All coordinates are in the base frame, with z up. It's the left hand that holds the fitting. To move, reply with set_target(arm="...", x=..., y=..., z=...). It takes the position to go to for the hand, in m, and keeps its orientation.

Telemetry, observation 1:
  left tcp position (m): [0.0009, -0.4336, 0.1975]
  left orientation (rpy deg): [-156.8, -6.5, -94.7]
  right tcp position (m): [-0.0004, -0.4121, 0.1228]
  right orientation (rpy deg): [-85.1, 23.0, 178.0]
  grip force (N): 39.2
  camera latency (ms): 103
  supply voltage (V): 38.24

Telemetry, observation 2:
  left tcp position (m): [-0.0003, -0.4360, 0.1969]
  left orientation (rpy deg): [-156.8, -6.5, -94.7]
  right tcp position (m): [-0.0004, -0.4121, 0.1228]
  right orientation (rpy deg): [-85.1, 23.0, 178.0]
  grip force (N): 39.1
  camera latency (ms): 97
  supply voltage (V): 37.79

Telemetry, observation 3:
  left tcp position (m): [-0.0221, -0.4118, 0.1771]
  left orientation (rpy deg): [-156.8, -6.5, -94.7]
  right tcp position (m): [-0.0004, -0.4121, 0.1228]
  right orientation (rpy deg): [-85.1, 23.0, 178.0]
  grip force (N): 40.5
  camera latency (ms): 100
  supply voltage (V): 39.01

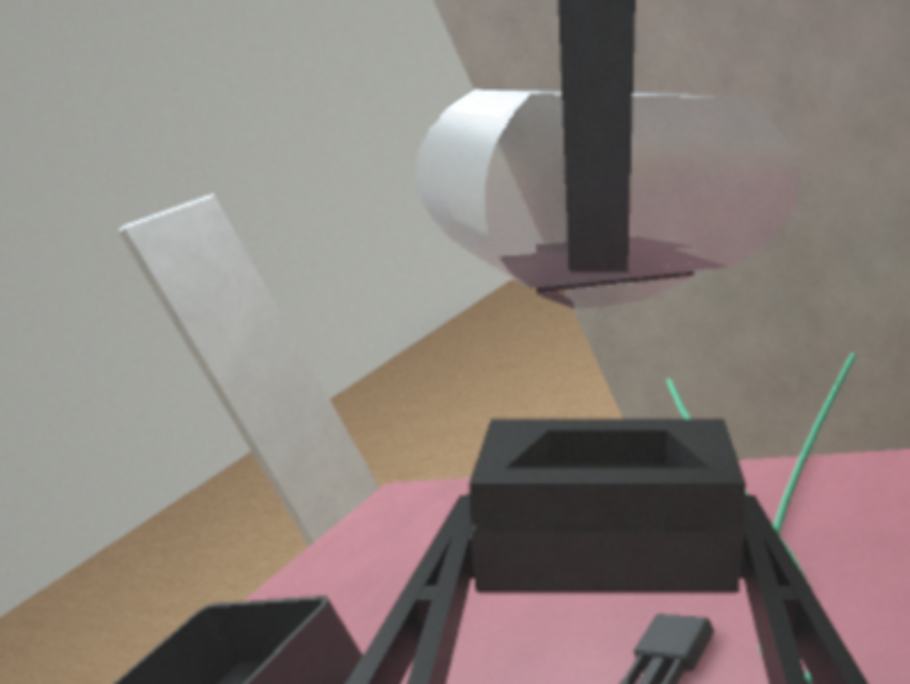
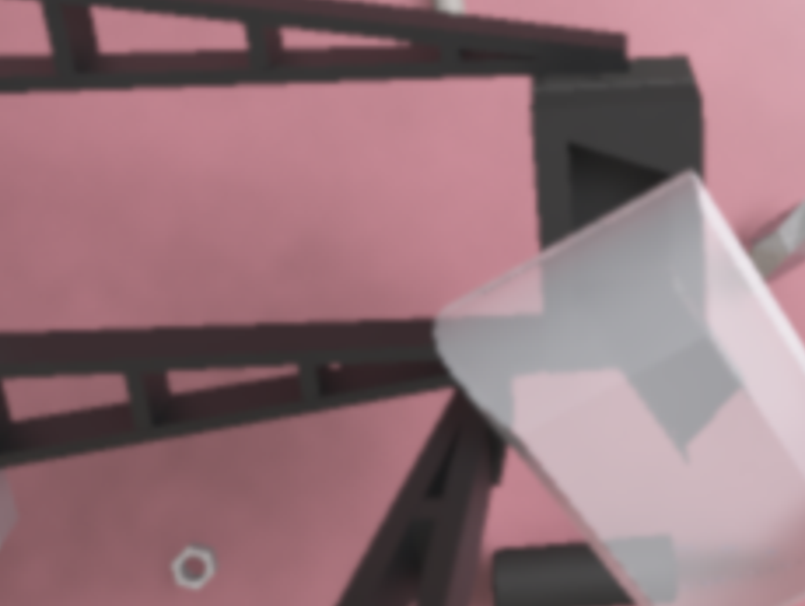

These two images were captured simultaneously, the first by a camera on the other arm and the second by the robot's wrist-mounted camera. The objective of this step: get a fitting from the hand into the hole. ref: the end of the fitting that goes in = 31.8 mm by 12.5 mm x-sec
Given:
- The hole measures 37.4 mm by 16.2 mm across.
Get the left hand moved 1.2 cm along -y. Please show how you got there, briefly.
Now at [-0.0221, -0.4118, 0.1771]
Move by [0.0000, -0.0120, 0.0000]
x: -0.0221 + 0.0000 = -0.0221
y: -0.4118 - 0.0120 = -0.4238
z: 0.1771 + 0.0000 = 0.1771
Answer: set_target(arm="left", x=-0.0221, y=-0.4238, z=0.1771)
